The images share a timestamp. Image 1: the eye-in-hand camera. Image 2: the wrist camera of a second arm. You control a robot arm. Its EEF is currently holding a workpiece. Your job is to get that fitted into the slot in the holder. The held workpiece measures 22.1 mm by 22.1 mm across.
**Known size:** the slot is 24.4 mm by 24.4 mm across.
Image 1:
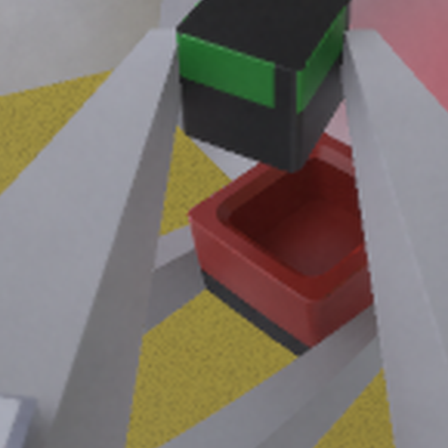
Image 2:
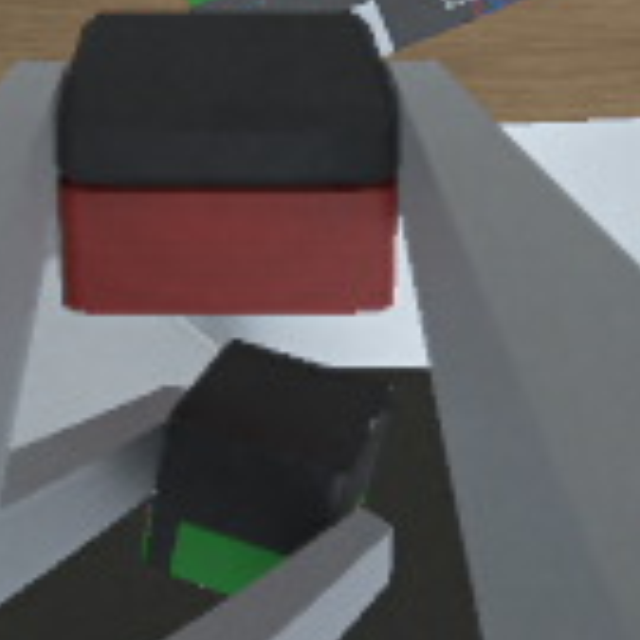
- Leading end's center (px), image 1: (265, 114)
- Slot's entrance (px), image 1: (313, 206)
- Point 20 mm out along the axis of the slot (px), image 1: (303, 129)
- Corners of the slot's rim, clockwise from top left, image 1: (220, 211), (312, 146), (406, 197), (313, 274)
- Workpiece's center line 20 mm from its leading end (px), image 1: (265, 30)
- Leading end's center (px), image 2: (285, 402)
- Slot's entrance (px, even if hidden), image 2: (227, 243)
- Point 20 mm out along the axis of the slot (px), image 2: (227, 382)
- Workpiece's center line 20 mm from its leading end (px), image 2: (257, 522)
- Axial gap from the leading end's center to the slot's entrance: 21.5 mm
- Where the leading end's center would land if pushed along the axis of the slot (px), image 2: (288, 252)
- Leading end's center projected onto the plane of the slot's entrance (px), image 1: (278, 197)
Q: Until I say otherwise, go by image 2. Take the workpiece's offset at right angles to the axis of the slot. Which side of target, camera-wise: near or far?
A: Near.
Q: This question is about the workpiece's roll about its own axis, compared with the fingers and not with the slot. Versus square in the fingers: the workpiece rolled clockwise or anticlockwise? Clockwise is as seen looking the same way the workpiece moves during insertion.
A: Clockwise
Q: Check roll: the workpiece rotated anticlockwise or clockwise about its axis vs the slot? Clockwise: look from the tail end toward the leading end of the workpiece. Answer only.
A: Anticlockwise
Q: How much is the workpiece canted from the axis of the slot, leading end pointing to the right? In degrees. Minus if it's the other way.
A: 9
